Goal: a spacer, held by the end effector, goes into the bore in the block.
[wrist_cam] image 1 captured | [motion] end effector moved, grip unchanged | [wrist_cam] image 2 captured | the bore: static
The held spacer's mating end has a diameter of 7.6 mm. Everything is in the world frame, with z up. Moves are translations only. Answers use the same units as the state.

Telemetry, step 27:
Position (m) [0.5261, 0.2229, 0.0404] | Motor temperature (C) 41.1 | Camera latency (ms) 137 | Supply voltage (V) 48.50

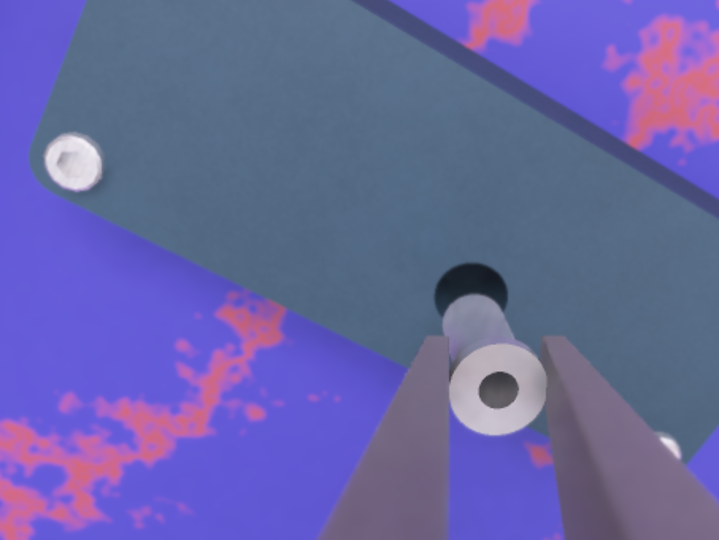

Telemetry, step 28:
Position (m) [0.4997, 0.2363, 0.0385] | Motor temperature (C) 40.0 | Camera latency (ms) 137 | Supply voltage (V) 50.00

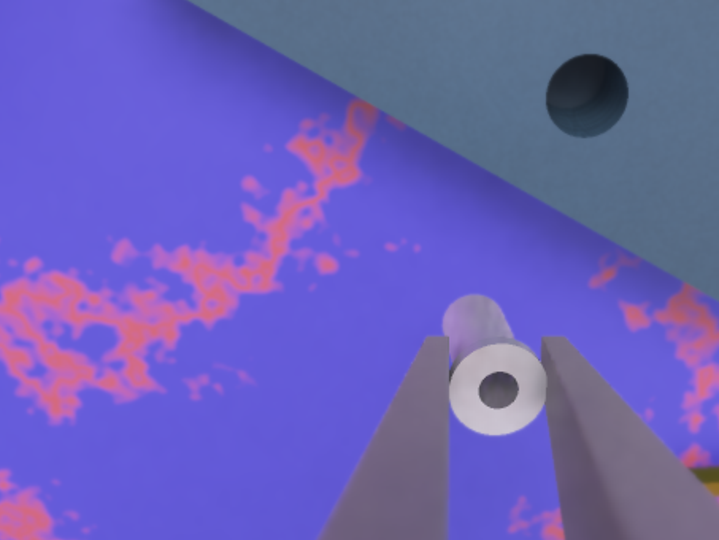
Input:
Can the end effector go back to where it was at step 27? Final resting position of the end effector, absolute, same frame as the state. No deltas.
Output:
[0.5261, 0.2229, 0.0404]

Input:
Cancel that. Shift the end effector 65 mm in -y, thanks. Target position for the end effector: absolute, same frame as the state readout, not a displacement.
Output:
[0.4997, 0.1713, 0.0385]

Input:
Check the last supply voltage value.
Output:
50.00 V
